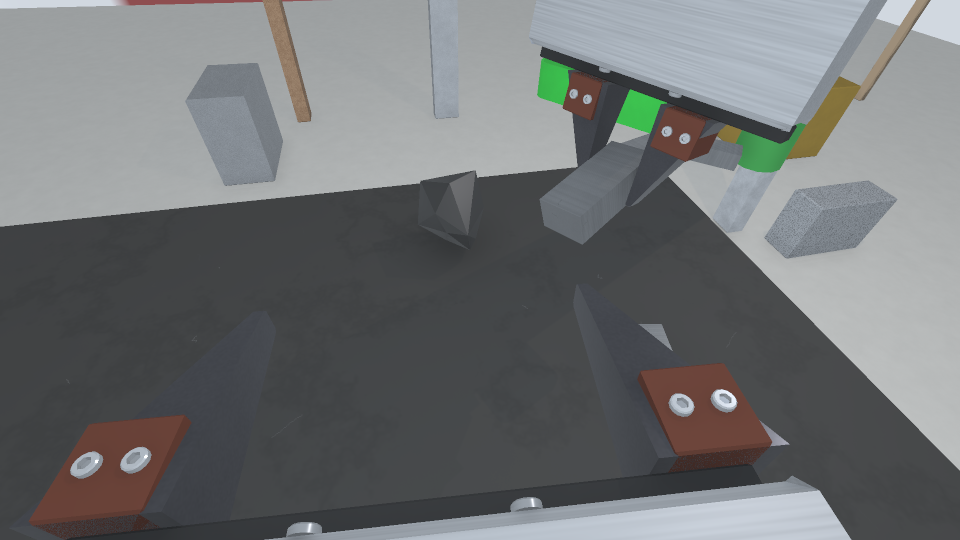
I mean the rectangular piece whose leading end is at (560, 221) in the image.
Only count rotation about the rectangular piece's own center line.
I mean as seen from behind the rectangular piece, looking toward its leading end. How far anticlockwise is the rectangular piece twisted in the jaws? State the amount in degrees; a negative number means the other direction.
-9
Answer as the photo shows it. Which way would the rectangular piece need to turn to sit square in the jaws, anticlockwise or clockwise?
Clockwise
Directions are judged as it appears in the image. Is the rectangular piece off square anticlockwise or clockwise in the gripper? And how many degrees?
9 deg anticlockwise
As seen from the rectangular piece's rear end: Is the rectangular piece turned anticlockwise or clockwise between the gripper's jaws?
Clockwise
